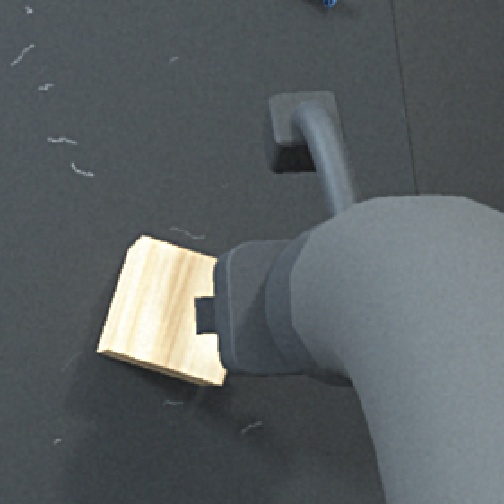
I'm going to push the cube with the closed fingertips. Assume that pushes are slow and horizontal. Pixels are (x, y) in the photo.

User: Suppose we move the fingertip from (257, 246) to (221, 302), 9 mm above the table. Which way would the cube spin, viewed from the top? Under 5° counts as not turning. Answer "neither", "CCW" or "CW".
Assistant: CW
